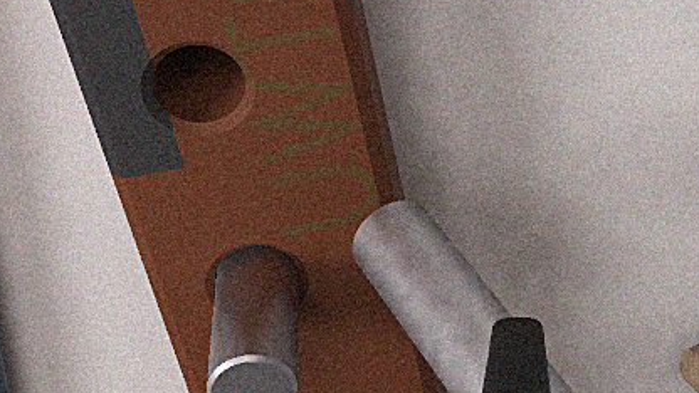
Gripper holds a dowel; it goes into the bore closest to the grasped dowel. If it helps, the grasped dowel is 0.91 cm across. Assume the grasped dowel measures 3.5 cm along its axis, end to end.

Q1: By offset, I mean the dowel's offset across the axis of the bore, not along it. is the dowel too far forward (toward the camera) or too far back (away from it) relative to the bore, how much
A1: too far back, 12.8 mm

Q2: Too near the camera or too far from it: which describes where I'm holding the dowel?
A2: Too far from it.

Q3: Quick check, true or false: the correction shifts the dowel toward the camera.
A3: True

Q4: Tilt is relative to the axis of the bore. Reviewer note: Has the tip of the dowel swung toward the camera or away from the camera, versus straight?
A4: The tip has swung 3° toward the camera.

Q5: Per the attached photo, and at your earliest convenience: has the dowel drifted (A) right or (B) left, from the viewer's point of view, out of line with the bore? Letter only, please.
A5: A

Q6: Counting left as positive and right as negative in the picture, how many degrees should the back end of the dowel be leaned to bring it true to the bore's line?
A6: 23°

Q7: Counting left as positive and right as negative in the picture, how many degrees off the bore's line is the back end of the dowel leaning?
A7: -23°

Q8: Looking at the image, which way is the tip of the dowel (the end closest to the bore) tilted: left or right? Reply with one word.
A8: left
